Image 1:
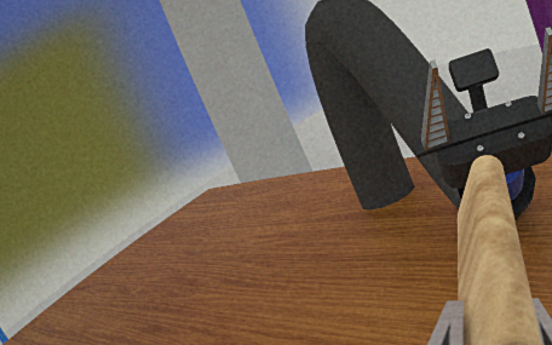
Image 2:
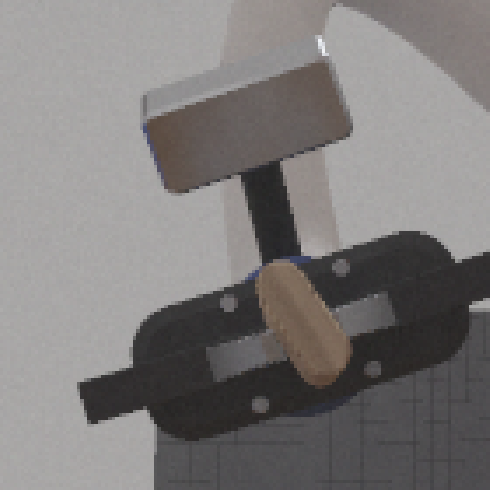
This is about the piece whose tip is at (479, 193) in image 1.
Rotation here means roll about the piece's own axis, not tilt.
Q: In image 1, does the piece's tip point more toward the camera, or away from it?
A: Away
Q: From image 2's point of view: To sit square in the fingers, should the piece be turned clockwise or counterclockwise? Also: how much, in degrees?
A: 17 deg clockwise
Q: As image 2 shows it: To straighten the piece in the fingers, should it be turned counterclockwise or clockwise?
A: Clockwise
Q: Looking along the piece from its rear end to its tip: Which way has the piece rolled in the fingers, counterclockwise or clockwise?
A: Clockwise
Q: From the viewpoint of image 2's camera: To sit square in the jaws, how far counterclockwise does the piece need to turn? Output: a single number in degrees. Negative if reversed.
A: -17
